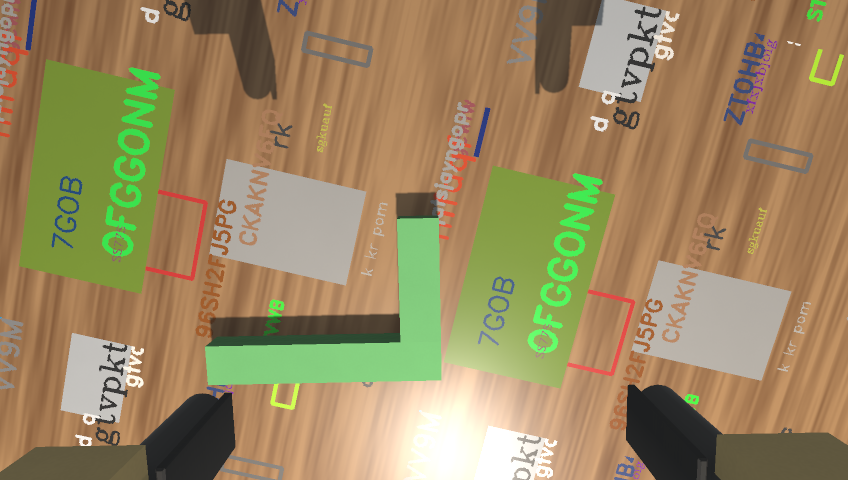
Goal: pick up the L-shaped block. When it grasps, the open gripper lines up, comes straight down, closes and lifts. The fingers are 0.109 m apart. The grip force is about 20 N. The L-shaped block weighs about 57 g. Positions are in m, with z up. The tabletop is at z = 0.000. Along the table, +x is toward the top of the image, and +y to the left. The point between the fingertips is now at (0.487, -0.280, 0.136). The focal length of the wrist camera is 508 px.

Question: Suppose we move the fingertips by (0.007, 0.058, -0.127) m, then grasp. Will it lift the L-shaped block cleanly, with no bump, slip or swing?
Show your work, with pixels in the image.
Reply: Open fingertips: (212, 290) and (419, 286)
Their height above the table: 0.009 m
Way in: a finger hits the L-shaped block at (440, 295).
Answer: No.

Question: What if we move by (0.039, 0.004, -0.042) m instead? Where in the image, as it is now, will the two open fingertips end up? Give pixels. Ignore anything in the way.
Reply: (261, 257) and (572, 251)

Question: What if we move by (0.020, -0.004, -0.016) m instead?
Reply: (265, 331) and (622, 324)

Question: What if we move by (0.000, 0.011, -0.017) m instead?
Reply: (218, 393) and (569, 387)

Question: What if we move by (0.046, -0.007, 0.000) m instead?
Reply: (253, 257) and (662, 249)

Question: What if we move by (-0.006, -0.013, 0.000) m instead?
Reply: (281, 439) and (671, 432)
